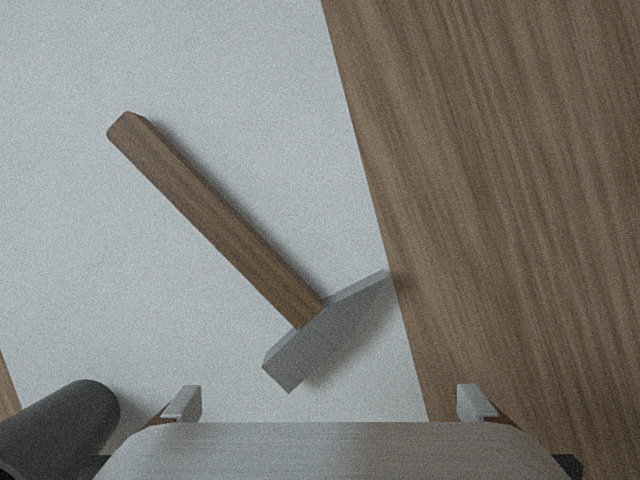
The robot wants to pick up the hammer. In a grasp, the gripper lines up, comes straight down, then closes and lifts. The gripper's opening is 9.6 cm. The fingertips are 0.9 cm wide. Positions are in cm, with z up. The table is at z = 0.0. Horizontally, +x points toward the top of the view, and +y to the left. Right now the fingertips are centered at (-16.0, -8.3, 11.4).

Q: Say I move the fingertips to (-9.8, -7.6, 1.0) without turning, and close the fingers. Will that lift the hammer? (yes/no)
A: no

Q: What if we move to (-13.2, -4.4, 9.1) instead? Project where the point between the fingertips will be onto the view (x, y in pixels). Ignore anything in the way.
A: (235, 308)

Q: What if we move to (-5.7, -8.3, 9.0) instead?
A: (329, 127)

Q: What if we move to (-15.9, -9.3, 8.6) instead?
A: (352, 365)
